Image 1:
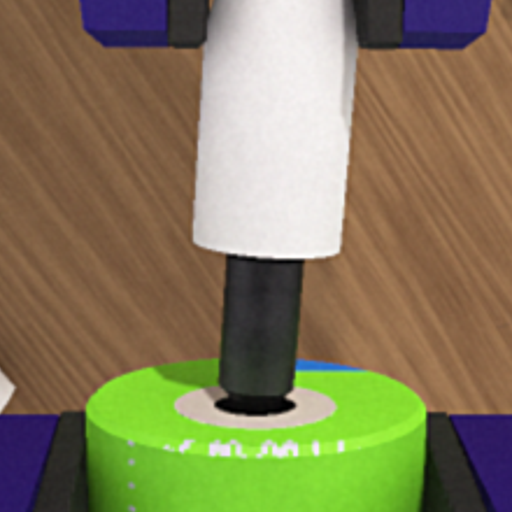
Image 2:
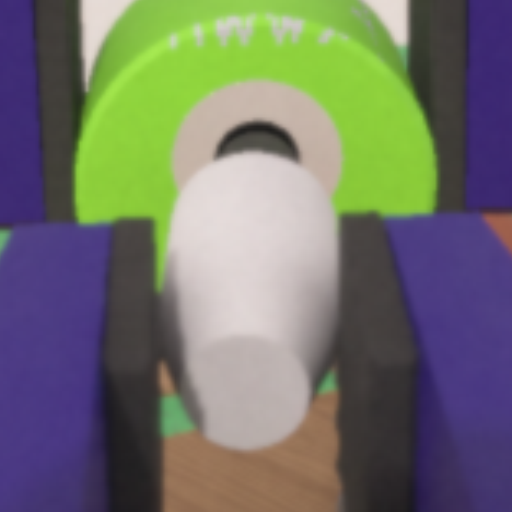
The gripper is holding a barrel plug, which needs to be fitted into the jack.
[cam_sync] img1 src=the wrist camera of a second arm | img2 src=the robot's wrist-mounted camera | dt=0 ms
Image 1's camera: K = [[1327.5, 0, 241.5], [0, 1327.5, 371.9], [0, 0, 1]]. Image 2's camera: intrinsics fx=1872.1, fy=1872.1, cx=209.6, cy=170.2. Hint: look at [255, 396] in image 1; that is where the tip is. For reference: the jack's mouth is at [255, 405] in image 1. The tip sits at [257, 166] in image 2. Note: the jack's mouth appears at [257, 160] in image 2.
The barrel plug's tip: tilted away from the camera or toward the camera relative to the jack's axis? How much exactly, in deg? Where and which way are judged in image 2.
0 degrees
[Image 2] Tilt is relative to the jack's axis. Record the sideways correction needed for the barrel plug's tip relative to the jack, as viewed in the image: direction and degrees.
Left, 3°
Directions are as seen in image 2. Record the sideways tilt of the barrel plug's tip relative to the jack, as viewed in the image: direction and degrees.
Right, 3°
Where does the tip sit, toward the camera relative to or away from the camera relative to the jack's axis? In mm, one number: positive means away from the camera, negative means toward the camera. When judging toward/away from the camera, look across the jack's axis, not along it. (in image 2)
0.1
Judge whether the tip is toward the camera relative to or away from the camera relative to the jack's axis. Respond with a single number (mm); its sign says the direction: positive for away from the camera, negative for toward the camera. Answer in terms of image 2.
0.1
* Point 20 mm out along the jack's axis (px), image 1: [257, 122]
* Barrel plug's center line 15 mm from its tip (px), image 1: [270, 187]
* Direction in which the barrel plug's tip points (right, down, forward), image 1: [-0.07, 0.96, 0.25]
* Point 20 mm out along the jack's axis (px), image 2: [271, 284]
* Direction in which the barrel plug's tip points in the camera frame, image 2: [0.04, -0.36, 0.93]
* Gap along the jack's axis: 0.6 mm
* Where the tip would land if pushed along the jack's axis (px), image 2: [257, 162]
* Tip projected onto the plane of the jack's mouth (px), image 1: [255, 404]
